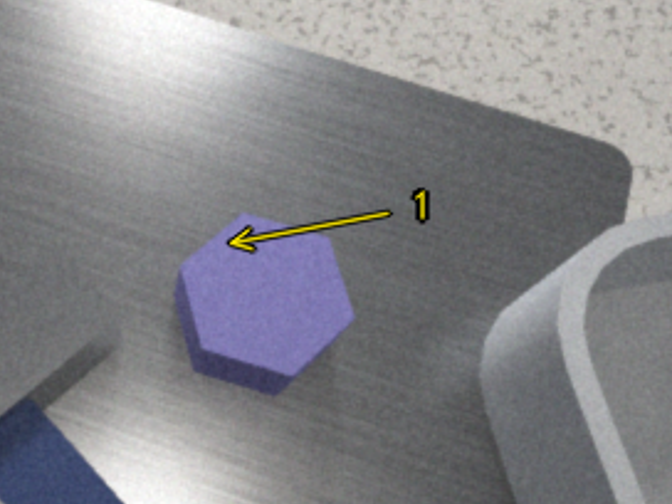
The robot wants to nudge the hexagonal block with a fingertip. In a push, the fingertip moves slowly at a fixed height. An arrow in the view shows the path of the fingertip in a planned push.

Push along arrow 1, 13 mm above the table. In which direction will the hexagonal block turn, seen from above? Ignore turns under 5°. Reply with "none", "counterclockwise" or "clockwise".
counterclockwise
